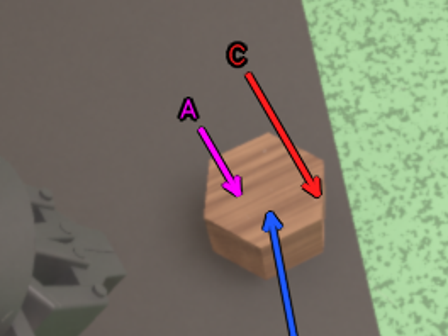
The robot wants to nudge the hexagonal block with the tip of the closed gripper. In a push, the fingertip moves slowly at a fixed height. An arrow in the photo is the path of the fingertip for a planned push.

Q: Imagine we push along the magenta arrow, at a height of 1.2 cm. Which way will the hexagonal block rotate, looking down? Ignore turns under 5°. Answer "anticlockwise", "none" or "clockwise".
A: anticlockwise
